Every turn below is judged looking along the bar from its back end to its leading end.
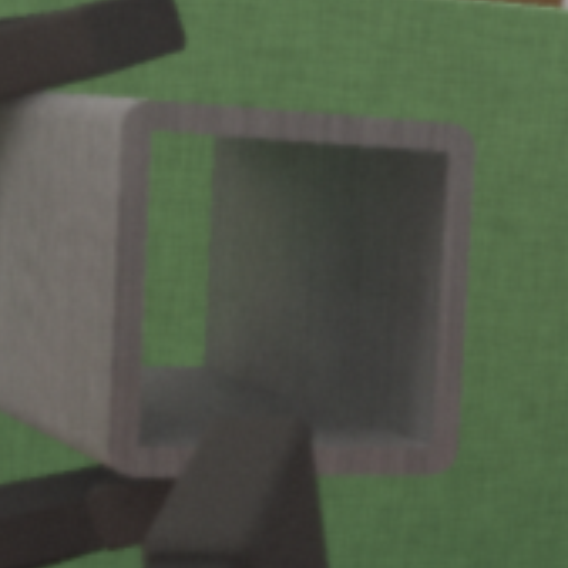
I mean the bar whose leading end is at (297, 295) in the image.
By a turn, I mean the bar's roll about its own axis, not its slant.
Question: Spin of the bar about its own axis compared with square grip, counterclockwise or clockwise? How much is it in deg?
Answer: counterclockwise, 20 degrees
